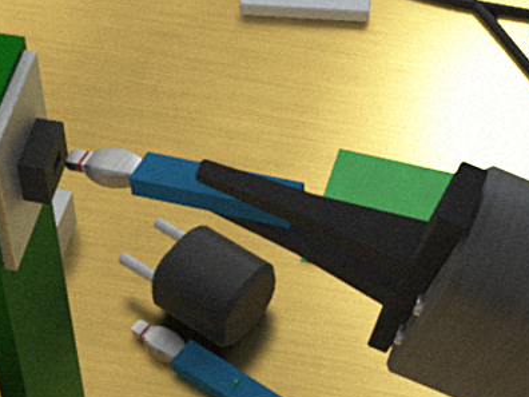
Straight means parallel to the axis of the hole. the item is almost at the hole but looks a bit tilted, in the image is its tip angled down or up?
its tip is angled up.
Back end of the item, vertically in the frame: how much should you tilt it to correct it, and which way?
2°, up
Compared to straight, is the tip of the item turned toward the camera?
No
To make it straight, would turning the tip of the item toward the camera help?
Yes
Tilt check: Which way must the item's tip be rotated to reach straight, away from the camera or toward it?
The tip must be rotated 12° toward the camera.
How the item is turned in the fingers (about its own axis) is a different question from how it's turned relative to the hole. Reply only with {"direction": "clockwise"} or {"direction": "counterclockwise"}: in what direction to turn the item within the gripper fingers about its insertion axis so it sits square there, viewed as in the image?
{"direction": "counterclockwise"}
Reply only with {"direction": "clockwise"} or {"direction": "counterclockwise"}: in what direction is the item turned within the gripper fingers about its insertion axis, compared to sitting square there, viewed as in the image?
{"direction": "clockwise"}
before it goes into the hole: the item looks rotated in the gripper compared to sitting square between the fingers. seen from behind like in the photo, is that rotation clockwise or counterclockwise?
clockwise
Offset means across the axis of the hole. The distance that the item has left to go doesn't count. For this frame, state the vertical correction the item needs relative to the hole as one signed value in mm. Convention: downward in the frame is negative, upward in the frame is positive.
-1.7 mm
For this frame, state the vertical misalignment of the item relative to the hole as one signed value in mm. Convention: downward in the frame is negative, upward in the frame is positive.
+1.7 mm
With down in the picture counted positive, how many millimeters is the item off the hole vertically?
-1.7 mm
